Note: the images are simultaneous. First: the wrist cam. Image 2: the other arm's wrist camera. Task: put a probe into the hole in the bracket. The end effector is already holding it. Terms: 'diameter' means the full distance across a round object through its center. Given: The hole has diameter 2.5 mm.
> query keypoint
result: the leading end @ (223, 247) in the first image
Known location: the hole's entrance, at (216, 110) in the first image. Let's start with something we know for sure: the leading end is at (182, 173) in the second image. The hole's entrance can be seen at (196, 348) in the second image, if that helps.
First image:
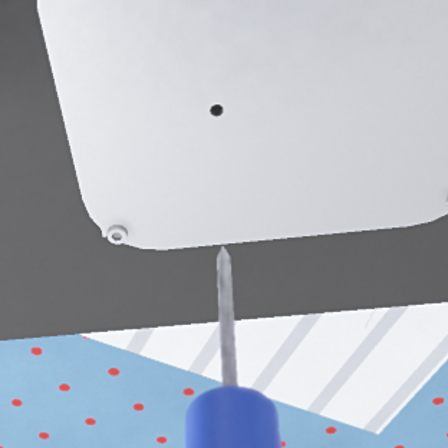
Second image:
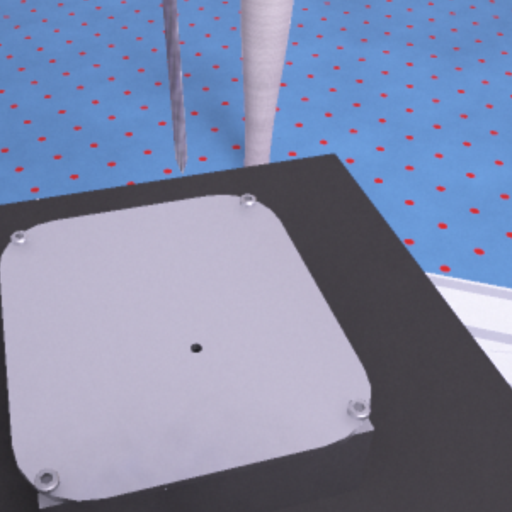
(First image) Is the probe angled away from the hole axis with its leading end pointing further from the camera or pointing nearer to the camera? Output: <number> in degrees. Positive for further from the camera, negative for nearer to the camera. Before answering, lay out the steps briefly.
Leading end at (223, 247)
30 mm back along its center line: (230, 388)
If it were straight, that would be at (229, 396)
The difference has a component of 7.7 px nearer to the camera
At about 5.63 px/mm, that's 7.7 / 5.63 = 1.4 mm
Its rear end leans asin(1.4 / 30) = 3° that way, so its leading end points further from the camera
=> 3
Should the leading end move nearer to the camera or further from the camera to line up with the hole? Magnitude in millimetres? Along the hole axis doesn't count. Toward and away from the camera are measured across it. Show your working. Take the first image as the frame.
The first image: leading end at (223, 247), hole at (216, 110)
The second image: leading end at (182, 173), hole at (196, 348)
Let g be the gap along the axis, d the offset away from the first image's camera, and s the offset to the right in the first image
s ≈ 0.1 mm
In the first image it looks 19.9 mm out along the axis: 0.49 g + 0.87 d = 19.9
In the second image it looks 28.7 mm out along the axis: 0.66 g + 0.14 d + 0.74 s = 28.7
Solving: g = 43.7 mm, d = -1.8 mm
=> Further, 1.8 mm
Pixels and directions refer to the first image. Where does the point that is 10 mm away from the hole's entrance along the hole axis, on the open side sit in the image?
(217, 138)
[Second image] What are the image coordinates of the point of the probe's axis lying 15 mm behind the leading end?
(176, 91)
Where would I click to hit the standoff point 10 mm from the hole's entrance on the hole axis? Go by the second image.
(196, 314)
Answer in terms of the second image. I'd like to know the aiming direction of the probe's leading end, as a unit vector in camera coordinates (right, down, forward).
[0.05, 0.75, 0.66]
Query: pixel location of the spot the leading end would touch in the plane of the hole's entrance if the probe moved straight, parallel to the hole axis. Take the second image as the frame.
(186, 349)
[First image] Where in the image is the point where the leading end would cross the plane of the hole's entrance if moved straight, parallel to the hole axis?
(216, 100)
